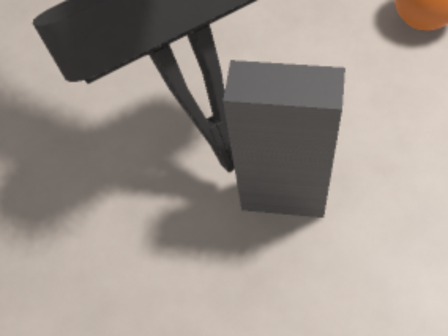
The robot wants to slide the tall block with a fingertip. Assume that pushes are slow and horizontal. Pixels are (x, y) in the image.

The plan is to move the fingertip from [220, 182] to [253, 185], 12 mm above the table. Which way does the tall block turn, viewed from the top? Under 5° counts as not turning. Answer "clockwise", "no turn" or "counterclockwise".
no turn

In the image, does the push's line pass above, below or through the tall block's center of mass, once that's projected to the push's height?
Through it
